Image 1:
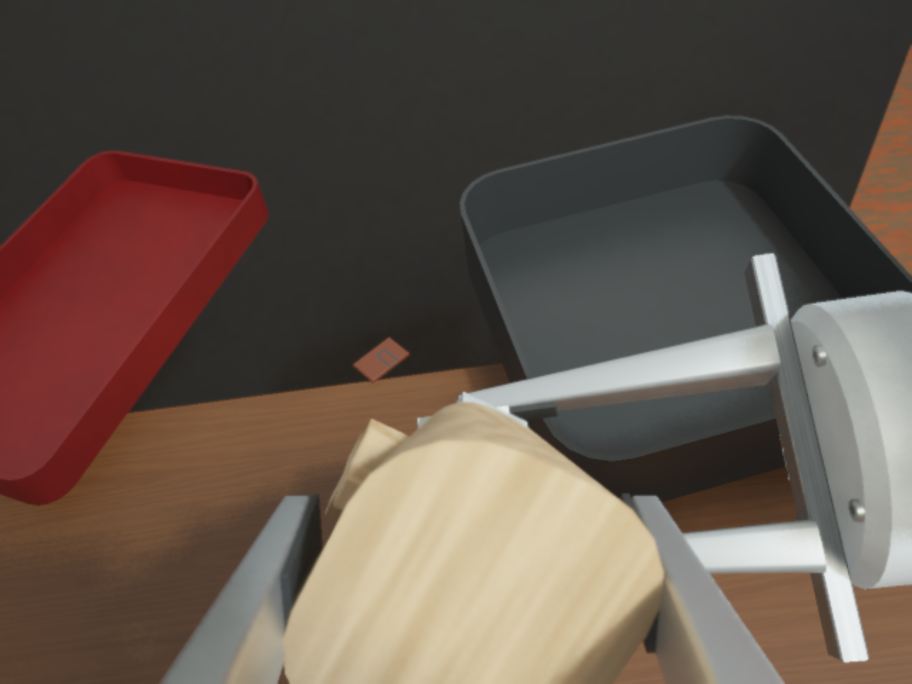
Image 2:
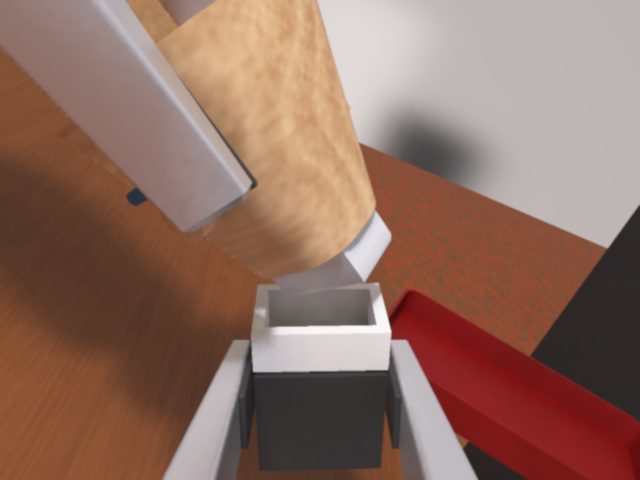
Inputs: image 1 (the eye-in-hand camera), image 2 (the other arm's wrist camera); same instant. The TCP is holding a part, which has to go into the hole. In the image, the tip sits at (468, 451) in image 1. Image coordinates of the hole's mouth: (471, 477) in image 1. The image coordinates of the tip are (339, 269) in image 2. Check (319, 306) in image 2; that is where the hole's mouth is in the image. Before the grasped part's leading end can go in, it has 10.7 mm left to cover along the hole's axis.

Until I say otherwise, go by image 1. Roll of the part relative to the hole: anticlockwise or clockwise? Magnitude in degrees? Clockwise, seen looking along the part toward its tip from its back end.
35 degrees clockwise

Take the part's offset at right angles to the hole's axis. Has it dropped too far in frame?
No

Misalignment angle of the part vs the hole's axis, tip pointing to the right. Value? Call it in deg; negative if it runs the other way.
-1

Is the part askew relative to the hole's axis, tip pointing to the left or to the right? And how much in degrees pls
1 degree left

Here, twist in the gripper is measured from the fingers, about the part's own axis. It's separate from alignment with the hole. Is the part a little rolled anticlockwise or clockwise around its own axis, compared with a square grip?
Clockwise

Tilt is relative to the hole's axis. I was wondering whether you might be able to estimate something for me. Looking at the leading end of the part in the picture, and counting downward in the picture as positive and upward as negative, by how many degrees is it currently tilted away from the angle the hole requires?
-34°

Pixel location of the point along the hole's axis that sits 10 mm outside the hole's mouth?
(470, 472)

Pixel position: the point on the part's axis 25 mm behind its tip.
(468, 508)

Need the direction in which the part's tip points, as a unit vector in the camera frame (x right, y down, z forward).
[0.02, -0.31, 0.95]

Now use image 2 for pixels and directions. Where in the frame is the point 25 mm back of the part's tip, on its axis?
(277, 185)

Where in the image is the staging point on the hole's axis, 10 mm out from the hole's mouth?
(319, 271)

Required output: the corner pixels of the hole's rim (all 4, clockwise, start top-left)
(267, 290), (369, 288), (377, 325), (264, 327)

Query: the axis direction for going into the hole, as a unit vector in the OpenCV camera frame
[0.00, 0.90, 0.44]

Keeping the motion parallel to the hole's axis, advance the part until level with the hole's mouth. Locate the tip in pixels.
(338, 307)

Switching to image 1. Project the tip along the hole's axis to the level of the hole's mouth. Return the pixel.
(469, 457)

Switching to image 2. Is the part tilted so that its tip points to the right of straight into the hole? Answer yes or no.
yes

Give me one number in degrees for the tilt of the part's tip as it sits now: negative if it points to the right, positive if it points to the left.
-34°
